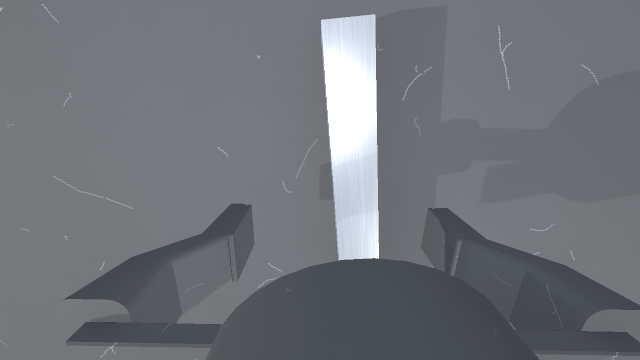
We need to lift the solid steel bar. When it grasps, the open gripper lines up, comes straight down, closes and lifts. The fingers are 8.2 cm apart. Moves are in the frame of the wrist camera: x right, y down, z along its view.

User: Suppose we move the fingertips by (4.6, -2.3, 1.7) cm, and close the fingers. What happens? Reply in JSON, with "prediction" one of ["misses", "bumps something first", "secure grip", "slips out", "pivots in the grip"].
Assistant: {"prediction": "bumps something first"}

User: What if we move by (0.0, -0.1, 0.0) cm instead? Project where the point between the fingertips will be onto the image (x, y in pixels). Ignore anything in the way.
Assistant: (338, 223)

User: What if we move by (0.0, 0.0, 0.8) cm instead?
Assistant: (337, 223)
